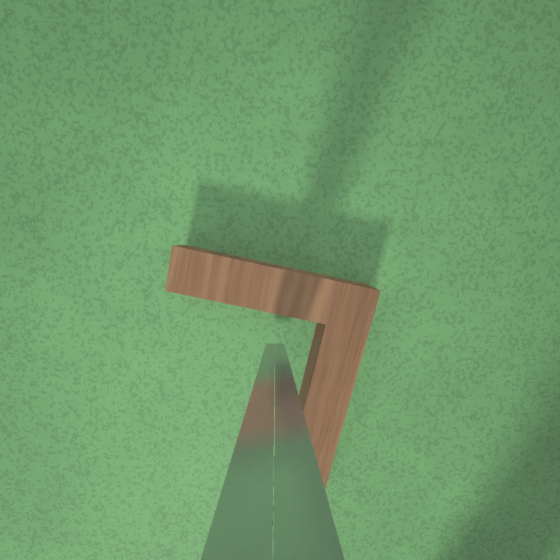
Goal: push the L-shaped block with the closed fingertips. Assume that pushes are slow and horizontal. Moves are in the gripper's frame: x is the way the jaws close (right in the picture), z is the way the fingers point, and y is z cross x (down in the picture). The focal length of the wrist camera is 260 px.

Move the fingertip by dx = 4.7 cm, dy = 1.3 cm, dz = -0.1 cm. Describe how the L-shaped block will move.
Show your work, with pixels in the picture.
The push goes from [275, 346] to [355, 368].
In the picture, it goes mostly right.
The center of mass is at [297, 351].
The push's line passes through the center of mass.
Pushing right, through the center of mass, slides it with almost no turn.
Answer: It slides along with almost no turn.
